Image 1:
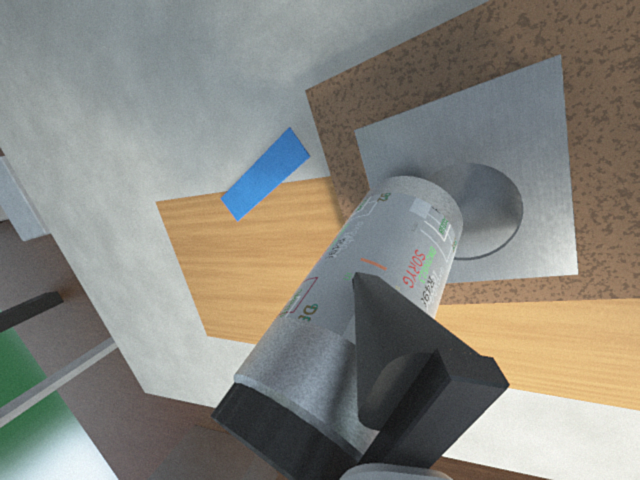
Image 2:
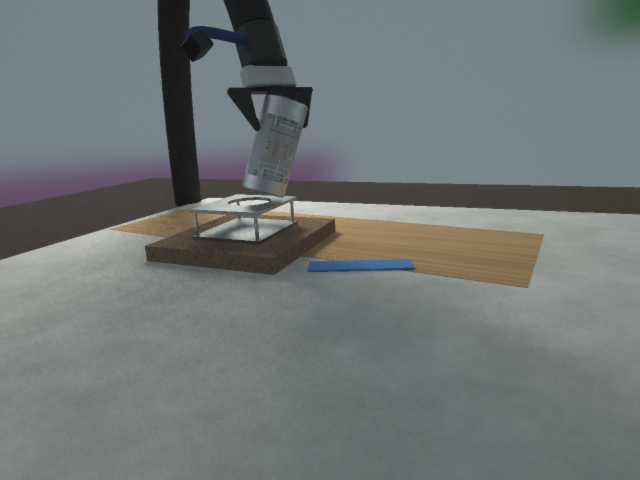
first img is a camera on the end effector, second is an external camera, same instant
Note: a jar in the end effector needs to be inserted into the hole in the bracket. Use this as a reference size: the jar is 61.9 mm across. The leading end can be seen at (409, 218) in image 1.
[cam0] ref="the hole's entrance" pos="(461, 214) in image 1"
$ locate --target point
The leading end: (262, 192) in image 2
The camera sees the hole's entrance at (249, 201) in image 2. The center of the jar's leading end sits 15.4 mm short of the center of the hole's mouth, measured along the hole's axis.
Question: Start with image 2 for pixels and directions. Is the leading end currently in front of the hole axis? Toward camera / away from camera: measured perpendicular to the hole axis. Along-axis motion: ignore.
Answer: Yes

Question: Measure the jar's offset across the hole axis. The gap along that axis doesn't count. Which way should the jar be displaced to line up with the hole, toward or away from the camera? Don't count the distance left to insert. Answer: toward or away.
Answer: away

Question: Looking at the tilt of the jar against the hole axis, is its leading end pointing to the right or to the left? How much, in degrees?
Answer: 19° left

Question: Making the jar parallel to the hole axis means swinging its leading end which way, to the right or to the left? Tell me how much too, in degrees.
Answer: 19° right

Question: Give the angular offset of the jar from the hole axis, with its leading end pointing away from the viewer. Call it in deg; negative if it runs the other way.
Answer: -7

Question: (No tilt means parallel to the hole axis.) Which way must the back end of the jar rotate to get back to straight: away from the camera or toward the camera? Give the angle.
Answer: Toward the camera, 7°

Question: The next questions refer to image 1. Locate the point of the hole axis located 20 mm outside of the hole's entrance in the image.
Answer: (461, 225)

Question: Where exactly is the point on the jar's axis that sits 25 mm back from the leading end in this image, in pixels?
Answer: (396, 243)

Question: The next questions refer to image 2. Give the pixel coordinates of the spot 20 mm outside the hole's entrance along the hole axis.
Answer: (248, 187)

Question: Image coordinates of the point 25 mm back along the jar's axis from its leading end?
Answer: (267, 175)

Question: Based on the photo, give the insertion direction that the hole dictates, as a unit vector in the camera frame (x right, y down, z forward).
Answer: [0.04, 0.96, 0.27]

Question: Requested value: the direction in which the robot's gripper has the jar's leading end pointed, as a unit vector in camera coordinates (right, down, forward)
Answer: [-0.27, 0.96, 0.10]

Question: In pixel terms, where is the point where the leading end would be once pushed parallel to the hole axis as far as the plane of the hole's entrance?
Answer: (263, 202)

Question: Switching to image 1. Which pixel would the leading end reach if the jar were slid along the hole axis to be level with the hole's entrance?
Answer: (412, 211)

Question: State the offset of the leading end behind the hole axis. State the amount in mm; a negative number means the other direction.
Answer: 3

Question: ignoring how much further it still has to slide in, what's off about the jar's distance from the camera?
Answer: it's too far
